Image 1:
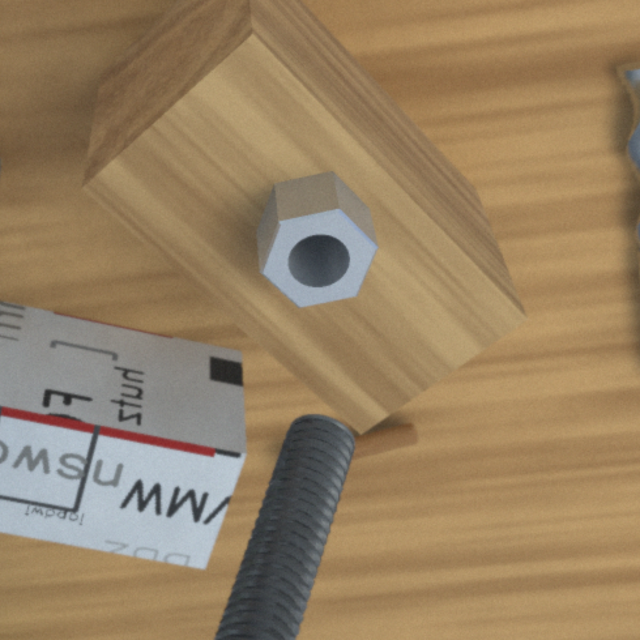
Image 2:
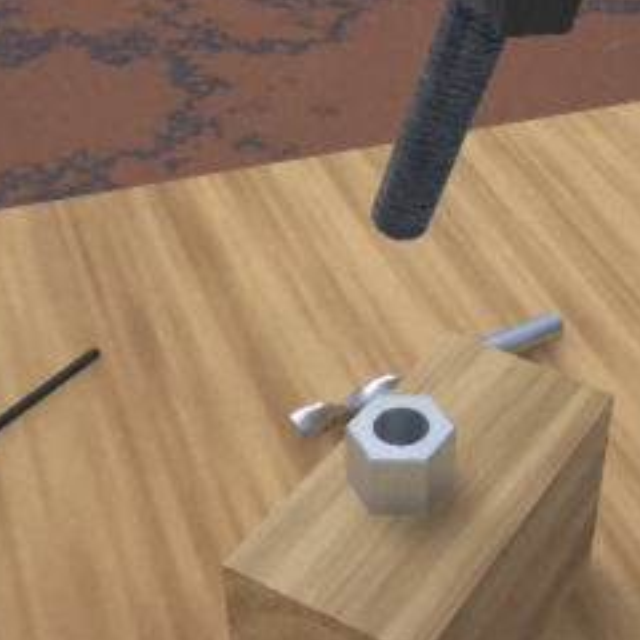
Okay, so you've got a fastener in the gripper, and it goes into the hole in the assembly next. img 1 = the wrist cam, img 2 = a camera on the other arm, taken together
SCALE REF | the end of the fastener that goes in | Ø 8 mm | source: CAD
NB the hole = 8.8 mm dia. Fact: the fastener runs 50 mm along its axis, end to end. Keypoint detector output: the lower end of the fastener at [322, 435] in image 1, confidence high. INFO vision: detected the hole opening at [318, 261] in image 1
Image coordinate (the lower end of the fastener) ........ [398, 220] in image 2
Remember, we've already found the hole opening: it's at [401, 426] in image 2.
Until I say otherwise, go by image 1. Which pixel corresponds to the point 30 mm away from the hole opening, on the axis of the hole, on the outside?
[338, 389]

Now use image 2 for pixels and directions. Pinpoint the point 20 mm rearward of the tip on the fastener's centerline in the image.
[439, 116]

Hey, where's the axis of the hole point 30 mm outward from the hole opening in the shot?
[403, 270]

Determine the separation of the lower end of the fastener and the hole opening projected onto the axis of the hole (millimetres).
41

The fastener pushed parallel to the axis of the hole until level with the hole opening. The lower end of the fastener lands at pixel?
[396, 440]

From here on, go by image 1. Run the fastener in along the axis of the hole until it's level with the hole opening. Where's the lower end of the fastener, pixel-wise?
[298, 252]

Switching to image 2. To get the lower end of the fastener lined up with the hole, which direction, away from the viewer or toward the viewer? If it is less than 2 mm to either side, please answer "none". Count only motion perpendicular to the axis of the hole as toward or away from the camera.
Away

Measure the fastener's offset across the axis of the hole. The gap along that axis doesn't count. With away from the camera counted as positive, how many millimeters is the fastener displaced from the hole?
-3 mm

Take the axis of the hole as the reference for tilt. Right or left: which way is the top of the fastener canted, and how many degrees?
Right, 14 degrees

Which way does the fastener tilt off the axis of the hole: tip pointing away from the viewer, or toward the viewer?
Away

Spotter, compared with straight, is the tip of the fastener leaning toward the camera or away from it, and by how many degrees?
Away from the camera, 15°
